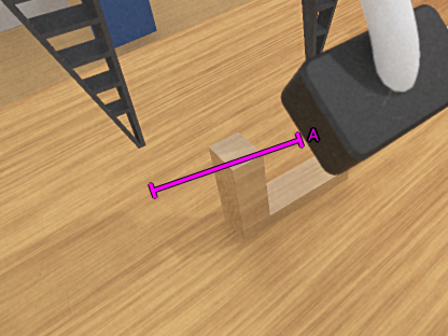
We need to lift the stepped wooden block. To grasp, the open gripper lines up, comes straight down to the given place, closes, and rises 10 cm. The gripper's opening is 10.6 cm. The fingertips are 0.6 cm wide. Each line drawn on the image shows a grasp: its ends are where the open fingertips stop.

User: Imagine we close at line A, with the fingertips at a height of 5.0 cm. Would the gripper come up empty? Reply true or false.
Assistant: false
